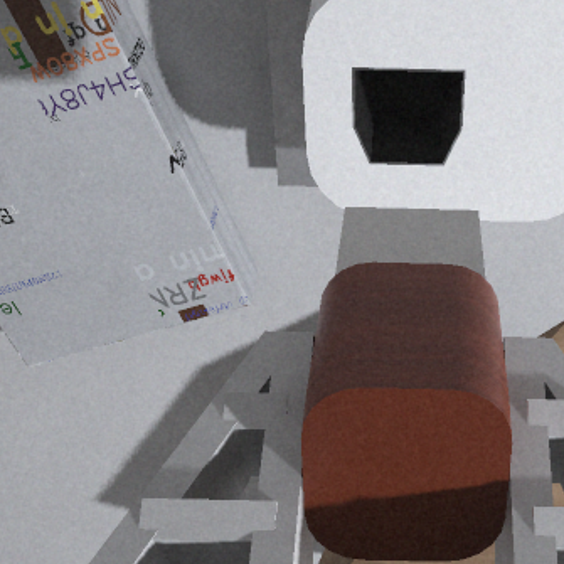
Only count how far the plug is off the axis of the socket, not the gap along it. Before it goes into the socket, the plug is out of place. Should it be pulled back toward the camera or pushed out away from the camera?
Pushed out

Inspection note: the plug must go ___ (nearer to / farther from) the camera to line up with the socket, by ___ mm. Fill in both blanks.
Farther from, 2.6 mm

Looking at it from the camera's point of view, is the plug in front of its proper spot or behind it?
front

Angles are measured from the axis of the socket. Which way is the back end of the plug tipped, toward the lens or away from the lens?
Toward the lens

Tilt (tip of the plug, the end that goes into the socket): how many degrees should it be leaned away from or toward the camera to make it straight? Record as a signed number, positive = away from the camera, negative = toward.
-5°

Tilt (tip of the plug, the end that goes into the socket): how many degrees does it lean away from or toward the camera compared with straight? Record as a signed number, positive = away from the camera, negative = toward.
5°
